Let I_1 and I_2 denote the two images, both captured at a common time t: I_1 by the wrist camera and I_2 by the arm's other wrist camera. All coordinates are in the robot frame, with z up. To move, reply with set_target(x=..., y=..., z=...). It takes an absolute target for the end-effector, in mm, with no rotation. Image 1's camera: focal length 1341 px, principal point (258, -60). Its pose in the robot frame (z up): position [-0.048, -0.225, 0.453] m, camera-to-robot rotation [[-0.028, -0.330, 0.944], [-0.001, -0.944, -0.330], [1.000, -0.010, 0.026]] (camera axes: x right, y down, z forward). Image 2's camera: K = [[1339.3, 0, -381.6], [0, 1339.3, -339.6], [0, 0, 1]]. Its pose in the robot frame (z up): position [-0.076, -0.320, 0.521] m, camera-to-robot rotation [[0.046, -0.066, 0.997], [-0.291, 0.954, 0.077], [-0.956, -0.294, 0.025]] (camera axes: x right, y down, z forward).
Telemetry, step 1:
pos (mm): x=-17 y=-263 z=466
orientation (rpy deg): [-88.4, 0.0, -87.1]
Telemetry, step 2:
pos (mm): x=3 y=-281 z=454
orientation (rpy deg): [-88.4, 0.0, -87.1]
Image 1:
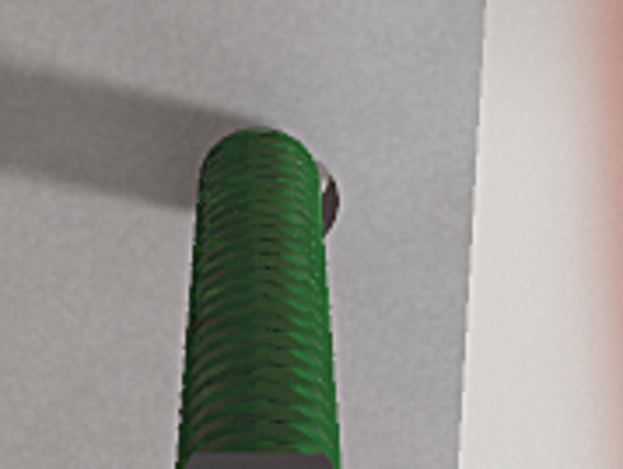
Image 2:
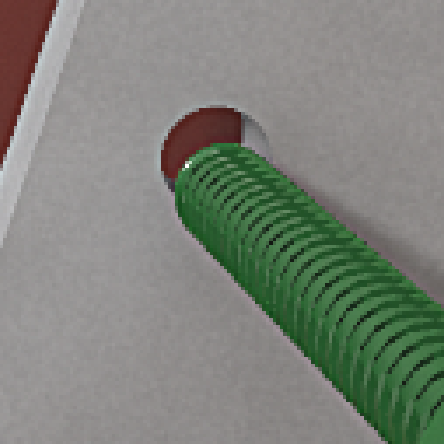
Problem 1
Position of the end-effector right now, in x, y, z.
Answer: x=3 y=-281 z=454
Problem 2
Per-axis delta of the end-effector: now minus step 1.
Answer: x=20 y=-18 z=-12
